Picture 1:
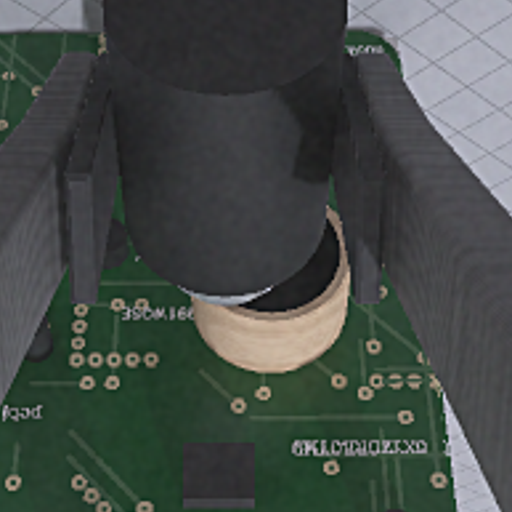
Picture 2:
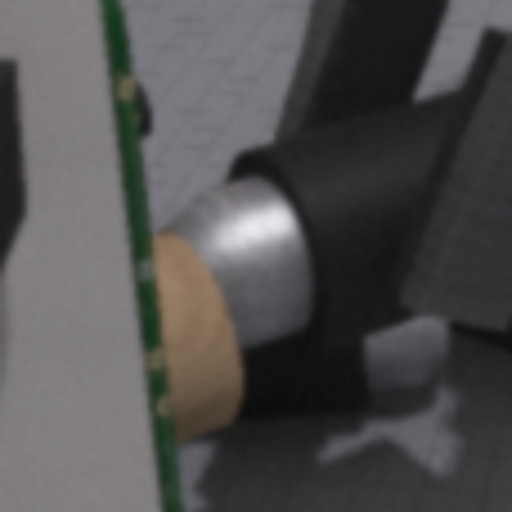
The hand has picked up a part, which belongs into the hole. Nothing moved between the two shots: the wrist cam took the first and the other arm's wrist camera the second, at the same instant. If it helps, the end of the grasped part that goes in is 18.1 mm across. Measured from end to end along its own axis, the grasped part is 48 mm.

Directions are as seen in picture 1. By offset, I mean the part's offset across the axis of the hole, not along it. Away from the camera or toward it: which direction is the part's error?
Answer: Toward the camera.

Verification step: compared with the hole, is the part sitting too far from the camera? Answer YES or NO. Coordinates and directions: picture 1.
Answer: NO

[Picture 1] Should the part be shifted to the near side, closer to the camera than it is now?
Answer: No

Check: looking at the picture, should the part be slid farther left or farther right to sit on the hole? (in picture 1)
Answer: Farther right

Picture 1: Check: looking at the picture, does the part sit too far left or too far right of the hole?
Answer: Too far left

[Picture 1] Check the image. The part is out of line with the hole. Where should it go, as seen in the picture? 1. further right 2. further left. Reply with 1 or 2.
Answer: 1
